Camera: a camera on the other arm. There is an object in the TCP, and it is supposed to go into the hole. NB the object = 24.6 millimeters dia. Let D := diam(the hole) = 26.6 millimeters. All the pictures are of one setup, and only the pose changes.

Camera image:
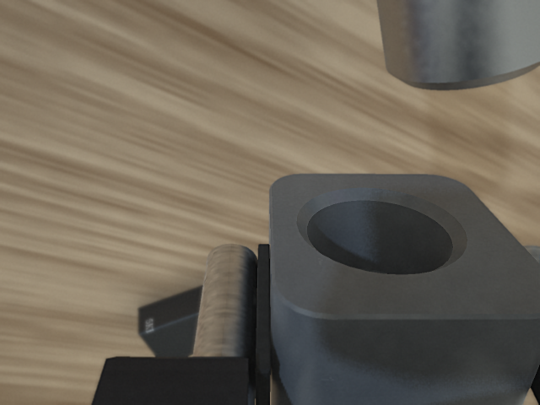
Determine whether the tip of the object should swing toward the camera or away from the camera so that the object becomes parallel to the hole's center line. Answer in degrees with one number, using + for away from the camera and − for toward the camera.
-9

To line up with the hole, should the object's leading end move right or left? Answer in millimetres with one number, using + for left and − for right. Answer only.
9.7

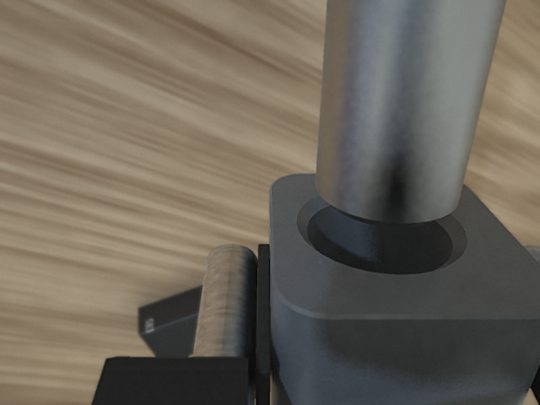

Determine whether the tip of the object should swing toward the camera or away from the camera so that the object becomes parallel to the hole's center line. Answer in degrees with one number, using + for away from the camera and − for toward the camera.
0

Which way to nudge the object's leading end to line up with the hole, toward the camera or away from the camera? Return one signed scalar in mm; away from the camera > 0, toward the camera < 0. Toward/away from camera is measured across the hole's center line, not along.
0.4

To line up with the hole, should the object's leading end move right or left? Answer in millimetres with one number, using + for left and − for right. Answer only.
0.1

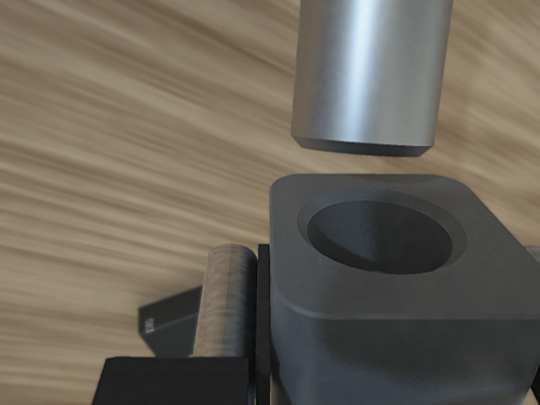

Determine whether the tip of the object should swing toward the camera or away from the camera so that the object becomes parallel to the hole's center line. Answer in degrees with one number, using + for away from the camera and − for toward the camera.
18

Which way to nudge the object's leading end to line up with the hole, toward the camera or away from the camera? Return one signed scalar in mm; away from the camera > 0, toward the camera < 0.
-1.4

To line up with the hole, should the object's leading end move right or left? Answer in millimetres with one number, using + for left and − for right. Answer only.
-5.2

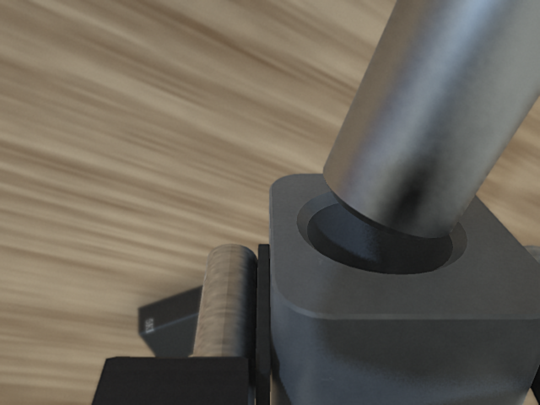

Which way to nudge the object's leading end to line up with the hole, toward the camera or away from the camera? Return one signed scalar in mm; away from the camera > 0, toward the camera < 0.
0.5

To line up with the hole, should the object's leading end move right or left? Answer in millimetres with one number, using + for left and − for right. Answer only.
0.0
